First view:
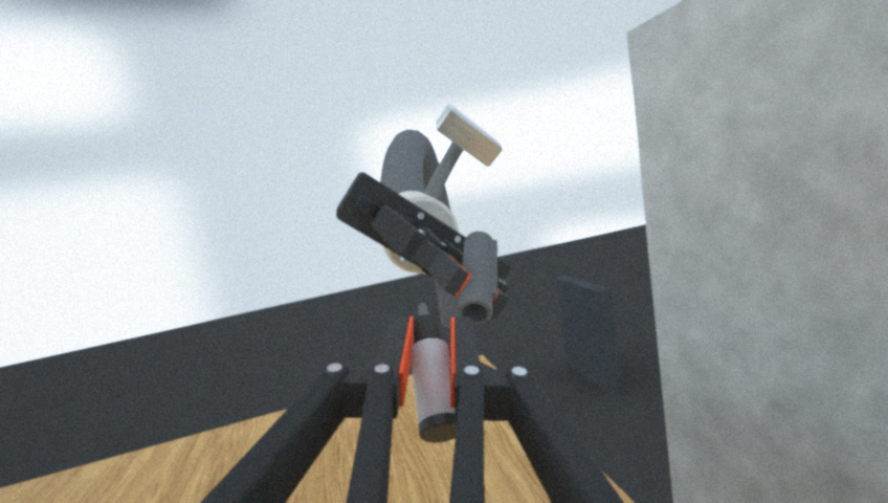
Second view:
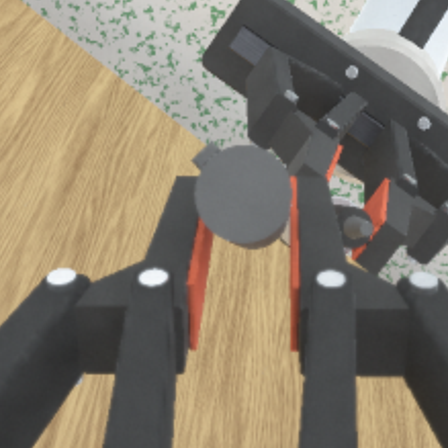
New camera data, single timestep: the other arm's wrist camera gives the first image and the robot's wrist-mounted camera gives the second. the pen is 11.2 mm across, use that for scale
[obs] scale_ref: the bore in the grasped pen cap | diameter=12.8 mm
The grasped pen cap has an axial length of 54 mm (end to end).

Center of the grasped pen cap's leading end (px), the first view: (474, 313)
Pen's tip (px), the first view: (422, 305)
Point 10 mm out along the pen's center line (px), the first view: (419, 287)
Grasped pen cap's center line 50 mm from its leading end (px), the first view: (478, 246)
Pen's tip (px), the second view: (366, 228)
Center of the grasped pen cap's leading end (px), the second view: (253, 213)
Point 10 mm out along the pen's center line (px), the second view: (382, 230)
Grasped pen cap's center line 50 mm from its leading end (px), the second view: (244, 195)
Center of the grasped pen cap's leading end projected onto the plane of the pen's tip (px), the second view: (251, 212)
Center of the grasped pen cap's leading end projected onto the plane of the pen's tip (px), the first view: (475, 316)
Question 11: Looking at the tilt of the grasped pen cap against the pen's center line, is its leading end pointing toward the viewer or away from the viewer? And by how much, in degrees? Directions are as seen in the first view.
Toward, 8°
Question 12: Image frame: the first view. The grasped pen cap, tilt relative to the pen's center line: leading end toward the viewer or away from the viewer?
Toward
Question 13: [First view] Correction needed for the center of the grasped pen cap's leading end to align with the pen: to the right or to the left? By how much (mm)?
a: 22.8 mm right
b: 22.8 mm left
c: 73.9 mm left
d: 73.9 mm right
b
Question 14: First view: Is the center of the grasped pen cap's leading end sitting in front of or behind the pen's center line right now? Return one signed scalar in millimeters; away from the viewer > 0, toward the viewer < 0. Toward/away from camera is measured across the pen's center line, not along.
17.1
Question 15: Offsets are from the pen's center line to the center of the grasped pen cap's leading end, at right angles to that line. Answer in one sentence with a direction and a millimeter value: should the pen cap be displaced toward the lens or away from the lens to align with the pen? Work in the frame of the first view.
It should be displaced 17.1 mm toward the lens.
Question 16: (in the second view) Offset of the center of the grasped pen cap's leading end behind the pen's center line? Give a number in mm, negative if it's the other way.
-28.4
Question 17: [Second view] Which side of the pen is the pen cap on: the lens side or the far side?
the lens side
